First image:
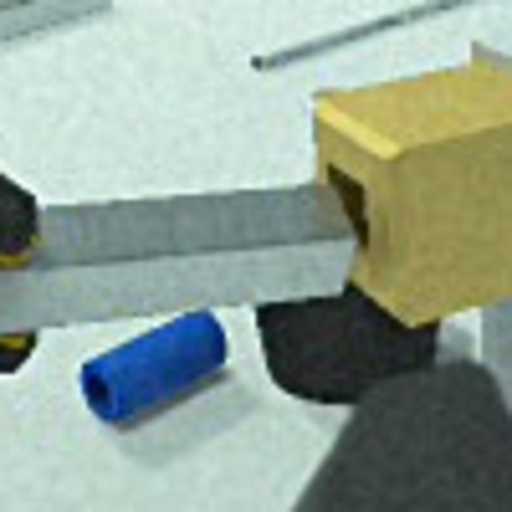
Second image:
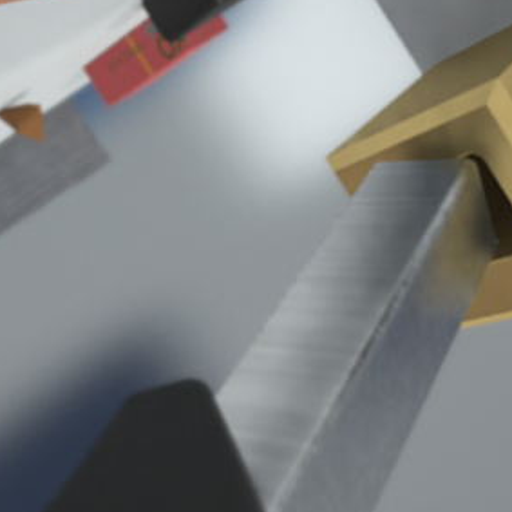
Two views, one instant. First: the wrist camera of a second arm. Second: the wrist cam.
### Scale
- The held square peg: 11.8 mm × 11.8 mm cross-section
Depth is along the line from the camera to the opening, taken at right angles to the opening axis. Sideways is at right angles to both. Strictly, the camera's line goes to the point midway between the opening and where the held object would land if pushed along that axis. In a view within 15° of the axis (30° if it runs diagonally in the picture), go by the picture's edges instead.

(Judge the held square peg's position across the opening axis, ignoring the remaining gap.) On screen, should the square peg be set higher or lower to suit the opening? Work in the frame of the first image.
higher

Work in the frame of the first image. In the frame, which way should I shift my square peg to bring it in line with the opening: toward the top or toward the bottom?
top

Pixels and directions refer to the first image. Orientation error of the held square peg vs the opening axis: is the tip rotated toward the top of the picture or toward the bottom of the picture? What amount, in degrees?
Down, 9.0°

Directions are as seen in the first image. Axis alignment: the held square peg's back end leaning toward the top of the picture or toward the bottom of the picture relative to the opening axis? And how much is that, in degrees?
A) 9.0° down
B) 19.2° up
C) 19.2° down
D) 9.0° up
D

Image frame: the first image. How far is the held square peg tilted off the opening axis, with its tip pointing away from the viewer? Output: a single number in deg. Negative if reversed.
-2.0

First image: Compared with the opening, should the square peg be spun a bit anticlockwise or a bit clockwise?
anticlockwise

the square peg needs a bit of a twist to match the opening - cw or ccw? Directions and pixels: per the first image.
ccw
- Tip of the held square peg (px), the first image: x=335, y=238
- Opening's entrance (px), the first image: x=347, y=214
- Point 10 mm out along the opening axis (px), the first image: x=283, y=231
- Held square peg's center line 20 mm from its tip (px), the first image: x=198, y=251
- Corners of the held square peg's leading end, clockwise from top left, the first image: x=330, y=179, x=356, y=236, x=340, y=297, x=316, y=239
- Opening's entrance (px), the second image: x=462, y=215
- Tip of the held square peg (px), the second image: x=434, y=206
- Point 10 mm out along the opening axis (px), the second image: x=418, y=264
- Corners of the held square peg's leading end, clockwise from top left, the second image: x=370, y=162, x=475, y=158, x=499, y=250, x=398, y=249
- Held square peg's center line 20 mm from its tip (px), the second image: x=365, y=326
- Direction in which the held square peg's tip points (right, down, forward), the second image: [0.49, -0.54, 0.68]
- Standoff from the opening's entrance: 2.3 mm
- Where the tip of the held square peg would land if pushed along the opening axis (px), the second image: x=444, y=195
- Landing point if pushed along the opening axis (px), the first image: x=350, y=234
